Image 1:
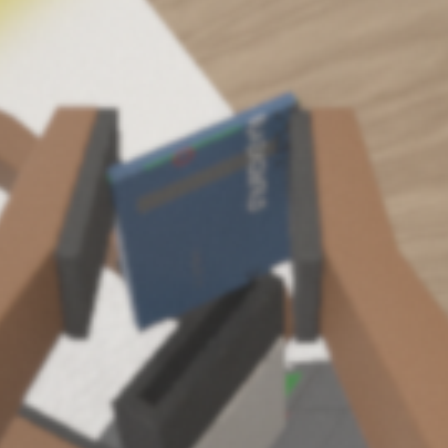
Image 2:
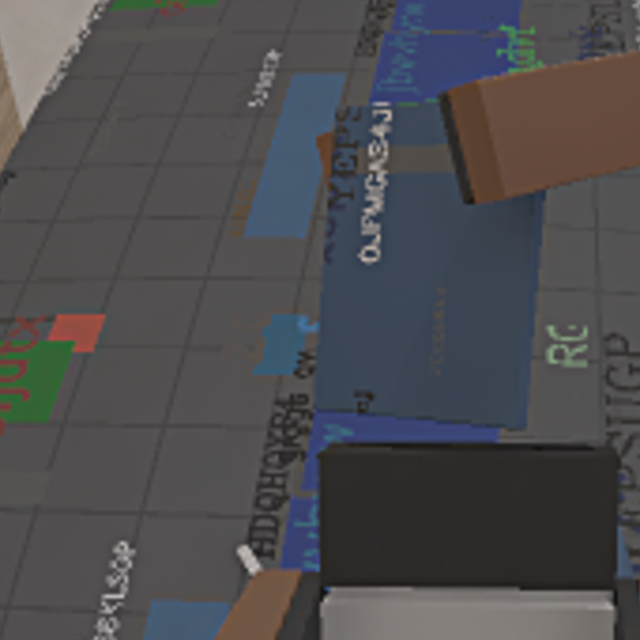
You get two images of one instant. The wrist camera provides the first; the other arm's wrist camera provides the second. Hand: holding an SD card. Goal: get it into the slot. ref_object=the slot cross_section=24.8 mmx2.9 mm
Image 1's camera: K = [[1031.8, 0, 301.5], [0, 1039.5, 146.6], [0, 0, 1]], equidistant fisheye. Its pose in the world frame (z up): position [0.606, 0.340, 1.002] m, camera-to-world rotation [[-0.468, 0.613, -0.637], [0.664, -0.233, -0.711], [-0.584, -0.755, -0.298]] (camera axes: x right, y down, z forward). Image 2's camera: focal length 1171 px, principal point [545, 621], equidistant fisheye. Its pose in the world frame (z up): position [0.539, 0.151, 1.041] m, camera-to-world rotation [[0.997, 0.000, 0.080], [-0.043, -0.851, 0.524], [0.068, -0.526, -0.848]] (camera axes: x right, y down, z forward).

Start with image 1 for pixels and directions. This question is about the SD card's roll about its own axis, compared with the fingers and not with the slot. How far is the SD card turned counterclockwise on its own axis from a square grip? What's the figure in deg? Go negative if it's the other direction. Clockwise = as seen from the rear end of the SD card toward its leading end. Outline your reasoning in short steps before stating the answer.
Across its leading end, its midline runs from [136, 328] to [289, 255]
Square in the fingers, that would run from [127, 290] to [302, 291]
So it's rolled about 30° counterclockwise
Final answer: 30

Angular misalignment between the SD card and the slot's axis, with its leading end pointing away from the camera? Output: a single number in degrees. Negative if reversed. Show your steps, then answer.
Leading end at [214, 291]
30 mm back along its center line: [204, 145]
If it were straight, that would be at [201, 130]
The difference has a component of 15.3 px towards the camera
At about 6.08 px/mm, that's 15.3 / 6.08 = 2.5 mm
Its rear end leans asin(2.5 / 30) = 5° that way, so its leading end points away from the camera
Final answer: 5

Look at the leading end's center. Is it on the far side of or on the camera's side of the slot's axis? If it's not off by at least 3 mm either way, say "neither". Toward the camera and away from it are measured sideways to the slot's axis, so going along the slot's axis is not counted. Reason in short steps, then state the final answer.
Image 1: leading end at [214, 291], slot at [200, 336]
Image 2: leading end at [414, 418], slot at [470, 446]
Let g be the gap along the axis, d the offset away from image 1's camera, and s the offset to the right in image 1
s ≈ 2.4 mm
In image 1 it looks 5.8 mm out along the axis: 0.58 g + 0.81 d - 0.01 s = 5.8
In image 2 it looks 2.7 mm out along the axis: 0.99 g - 0.08 d + 0.11 s = 2.7
Solving: g = 2.9 mm, d = 5.1 mm
Final answer: Far side

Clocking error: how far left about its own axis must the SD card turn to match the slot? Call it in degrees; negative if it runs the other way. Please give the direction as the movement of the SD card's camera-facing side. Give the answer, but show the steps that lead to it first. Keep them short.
Across its leading end, its midline runs from [136, 328] to [289, 255]
Matched to the slot, that would run from [162, 355] to [262, 231]
So it's rolled about 27° left
Final answer: -27
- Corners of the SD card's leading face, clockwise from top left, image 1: [132, 323], [285, 249], [293, 260], [139, 334]
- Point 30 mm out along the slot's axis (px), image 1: [184, 181]
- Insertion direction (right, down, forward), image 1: [-0.01, 0.72, 0.70]
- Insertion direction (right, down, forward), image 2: [-0.02, 0.96, 0.28]
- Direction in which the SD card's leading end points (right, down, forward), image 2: [-0.08, 0.97, 0.22]
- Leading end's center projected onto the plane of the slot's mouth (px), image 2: [414, 447]
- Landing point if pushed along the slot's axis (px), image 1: [215, 304]
